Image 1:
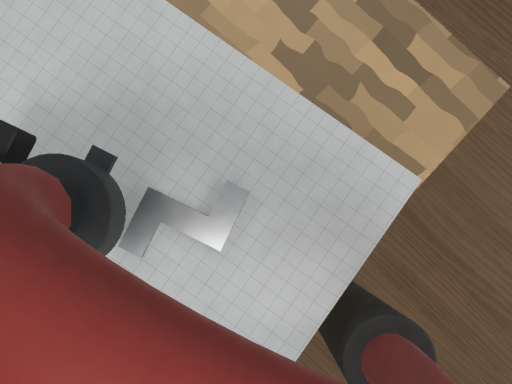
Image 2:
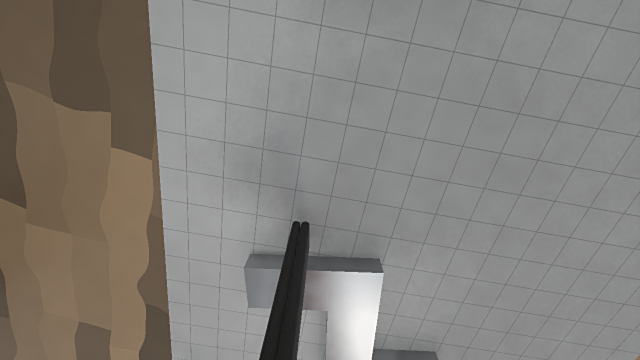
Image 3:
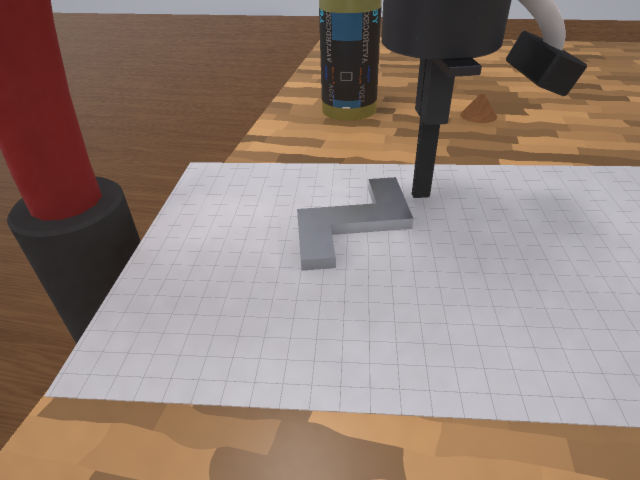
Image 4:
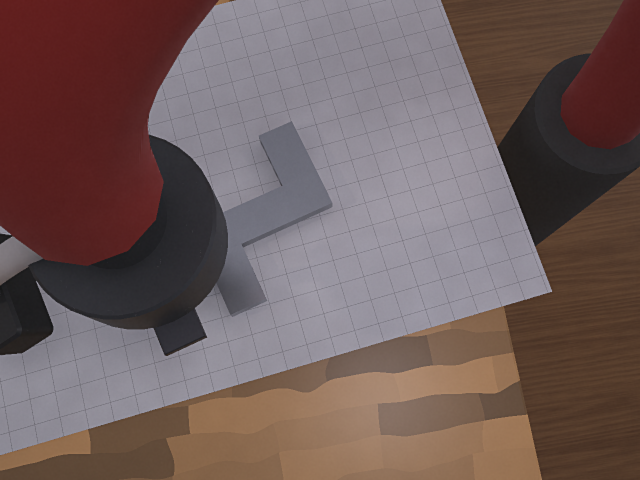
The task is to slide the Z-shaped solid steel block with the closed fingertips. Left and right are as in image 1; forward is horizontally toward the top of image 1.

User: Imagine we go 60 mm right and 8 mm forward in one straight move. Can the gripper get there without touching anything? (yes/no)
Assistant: no
